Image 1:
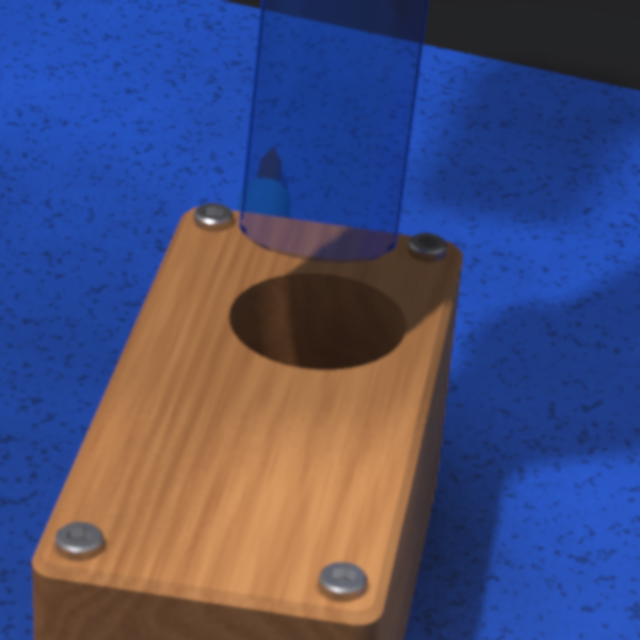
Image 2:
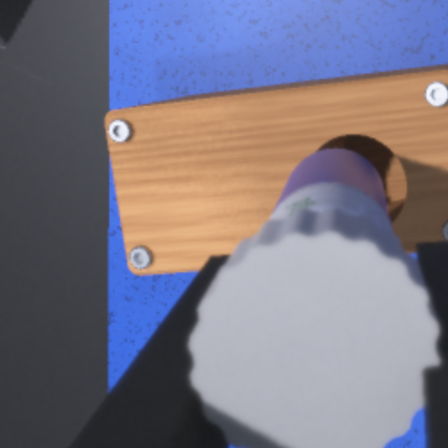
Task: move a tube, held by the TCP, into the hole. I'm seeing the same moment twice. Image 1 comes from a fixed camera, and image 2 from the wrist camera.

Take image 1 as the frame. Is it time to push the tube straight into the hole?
No. Tilt the tube's back end 3° left and 14° to the near side, pivoting on its tip. Then push it straight in.
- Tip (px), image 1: (317, 239)
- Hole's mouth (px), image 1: (317, 320)
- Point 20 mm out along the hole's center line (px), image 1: (326, 200)
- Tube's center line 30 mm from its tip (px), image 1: (341, 30)
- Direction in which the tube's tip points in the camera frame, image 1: [-0.12, 0.91, 0.41]
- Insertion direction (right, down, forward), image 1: [-0.07, 0.79, 0.61]
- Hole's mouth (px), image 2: (355, 186)
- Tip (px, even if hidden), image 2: (334, 196)
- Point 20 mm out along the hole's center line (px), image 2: (333, 205)
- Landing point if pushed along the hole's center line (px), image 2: (350, 183)
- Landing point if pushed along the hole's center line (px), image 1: (311, 323)
